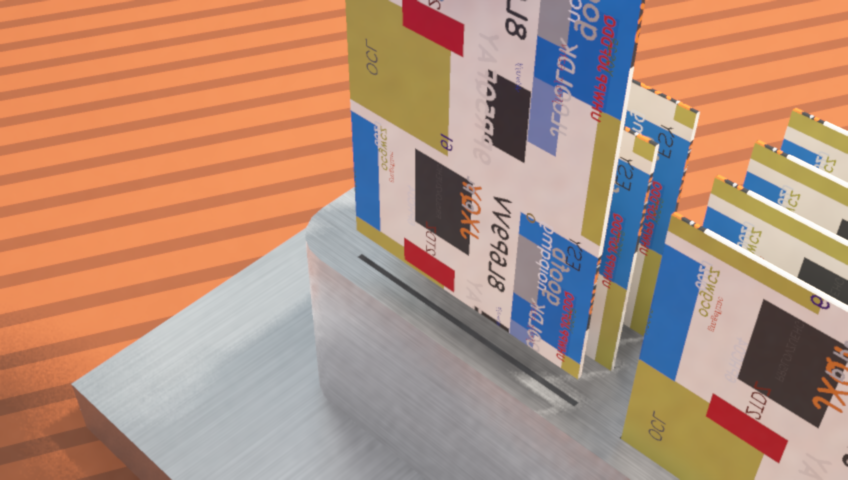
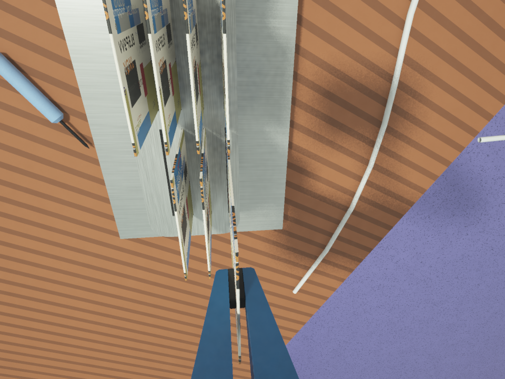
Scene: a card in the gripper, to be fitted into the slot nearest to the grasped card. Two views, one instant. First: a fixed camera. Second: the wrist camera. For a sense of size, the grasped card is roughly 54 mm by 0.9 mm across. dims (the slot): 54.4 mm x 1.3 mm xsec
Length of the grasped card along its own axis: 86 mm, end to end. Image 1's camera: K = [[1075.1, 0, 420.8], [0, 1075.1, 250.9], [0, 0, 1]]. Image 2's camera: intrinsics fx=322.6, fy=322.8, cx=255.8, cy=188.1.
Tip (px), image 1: x=461, y=299
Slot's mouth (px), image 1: x=460, y=325
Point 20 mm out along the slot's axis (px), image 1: x=464, y=248
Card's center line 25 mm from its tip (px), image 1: x=466, y=196
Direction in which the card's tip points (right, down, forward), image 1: [-0.01, 0.72, 0.70]
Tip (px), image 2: x=228, y=180
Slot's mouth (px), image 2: x=227, y=173
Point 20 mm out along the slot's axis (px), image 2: x=229, y=192
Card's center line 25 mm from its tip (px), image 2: x=230, y=206
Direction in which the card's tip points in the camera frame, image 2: [-0.11, -0.52, 0.84]
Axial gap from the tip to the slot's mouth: 7.2 mm
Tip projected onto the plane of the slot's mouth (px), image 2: x=228, y=173
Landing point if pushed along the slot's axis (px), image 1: x=460, y=325

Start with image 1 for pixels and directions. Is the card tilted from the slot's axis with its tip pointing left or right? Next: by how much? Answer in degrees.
0°

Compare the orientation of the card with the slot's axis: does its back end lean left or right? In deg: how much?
0°
